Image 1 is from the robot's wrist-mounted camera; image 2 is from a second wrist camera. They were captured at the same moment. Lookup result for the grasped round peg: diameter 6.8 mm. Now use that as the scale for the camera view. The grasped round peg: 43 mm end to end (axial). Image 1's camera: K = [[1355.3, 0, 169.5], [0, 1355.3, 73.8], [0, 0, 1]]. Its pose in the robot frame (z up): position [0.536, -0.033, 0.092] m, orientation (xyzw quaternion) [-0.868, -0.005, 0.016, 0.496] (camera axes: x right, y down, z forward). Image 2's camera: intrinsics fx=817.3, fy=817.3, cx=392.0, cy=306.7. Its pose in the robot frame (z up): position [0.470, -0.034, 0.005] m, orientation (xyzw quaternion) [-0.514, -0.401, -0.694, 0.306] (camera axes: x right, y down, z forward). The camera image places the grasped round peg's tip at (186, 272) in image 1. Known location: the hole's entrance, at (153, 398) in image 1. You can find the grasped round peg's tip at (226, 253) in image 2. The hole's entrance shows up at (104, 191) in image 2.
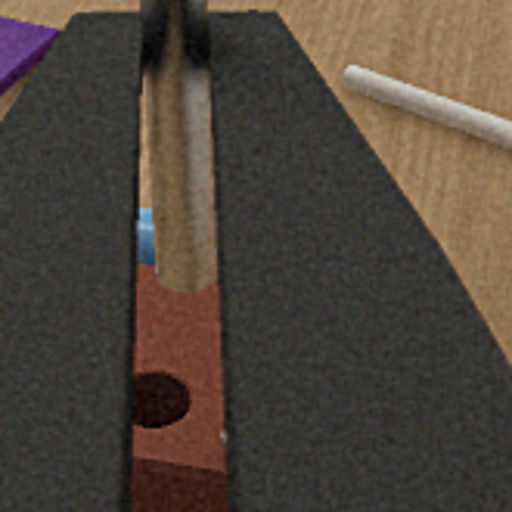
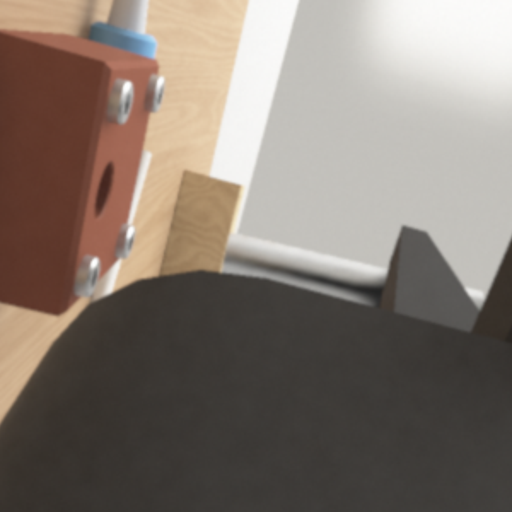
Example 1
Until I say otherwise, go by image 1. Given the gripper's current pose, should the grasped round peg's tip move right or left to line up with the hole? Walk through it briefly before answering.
Leading end at (186, 272), hole at (153, 398)
Gap along the axis ≈ 20.7 mm
Pushed straight in, it lands at (189, 409)
Its miss has a component of 35.7 px right
Scale that way ≈ 8.33 px/mm
Offset = 35.7 / 8.33 = 4.3 mm
Answer: Left
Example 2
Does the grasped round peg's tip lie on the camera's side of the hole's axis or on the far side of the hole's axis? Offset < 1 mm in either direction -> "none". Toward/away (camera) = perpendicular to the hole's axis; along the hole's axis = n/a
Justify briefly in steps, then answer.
Image 1: leading end at (186, 272), hole at (153, 398)
Image 2: leading end at (226, 253), hole at (104, 191)
Let g be the gap along the axis, d the offset away from image 1's camera, and s the offset to the right in image 1
s ≈ 4.3 mm
In image 1 it looks 13.5 mm out along the axis: 0.72 g + 0.69 d - 0.01 s = 13.5
In image 2 it looks 20.3 mm out along the axis: 0.98 g + 0.18 d + 0.1 s = 20.3
Solving: g = 20.6 mm, d = -1.9 mm
Answer: Camera's side
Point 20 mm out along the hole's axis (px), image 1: (148, 267)
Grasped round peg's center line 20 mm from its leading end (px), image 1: (179, 121)
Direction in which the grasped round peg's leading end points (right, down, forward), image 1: [0.05, 0.87, 0.50]
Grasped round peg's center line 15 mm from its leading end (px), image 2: (316, 273)
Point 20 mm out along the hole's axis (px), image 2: (229, 223)
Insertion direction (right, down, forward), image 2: [-0.96, -0.24, -0.15]
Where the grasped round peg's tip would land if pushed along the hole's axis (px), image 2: (97, 220)
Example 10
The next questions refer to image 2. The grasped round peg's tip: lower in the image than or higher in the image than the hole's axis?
Lower
